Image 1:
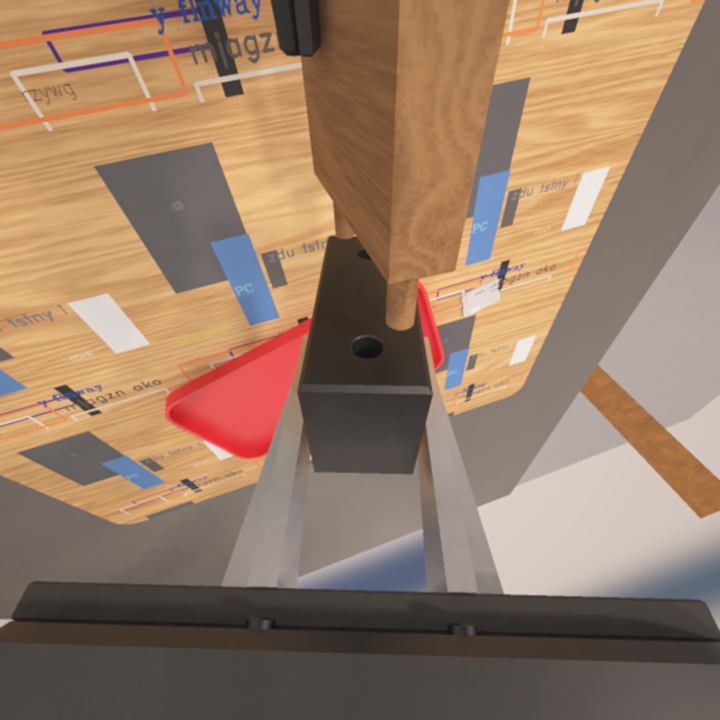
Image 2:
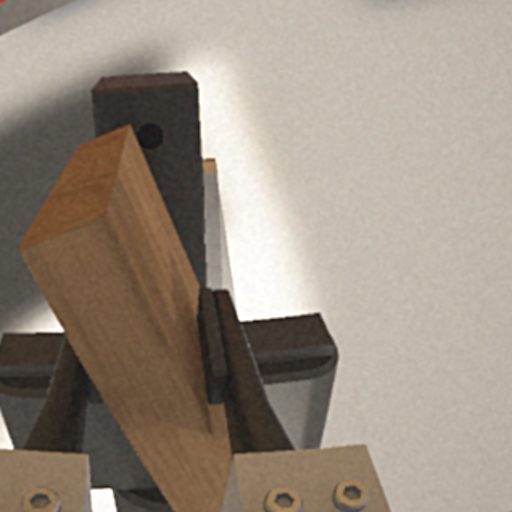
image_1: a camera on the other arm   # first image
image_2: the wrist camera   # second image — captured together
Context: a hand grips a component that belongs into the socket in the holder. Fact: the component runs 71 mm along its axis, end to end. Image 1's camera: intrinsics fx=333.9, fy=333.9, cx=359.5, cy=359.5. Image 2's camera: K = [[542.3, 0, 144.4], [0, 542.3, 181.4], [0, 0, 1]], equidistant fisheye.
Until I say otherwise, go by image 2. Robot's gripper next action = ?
Roll the component 19 deg clockwise, as seen from its back end. Then push it straight in.
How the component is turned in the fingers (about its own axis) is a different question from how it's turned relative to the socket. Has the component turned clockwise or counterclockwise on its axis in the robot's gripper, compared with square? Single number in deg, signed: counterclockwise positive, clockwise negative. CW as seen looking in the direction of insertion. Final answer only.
24
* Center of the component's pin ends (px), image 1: (368, 272)
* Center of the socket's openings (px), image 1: (367, 292)
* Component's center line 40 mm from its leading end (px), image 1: (365, 66)
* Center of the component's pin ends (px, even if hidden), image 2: (155, 224)
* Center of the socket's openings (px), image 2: (155, 215)
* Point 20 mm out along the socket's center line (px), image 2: (157, 244)
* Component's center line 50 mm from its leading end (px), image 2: (154, 329)
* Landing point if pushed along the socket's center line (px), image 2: (155, 215)
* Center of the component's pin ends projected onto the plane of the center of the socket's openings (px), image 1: (367, 292)
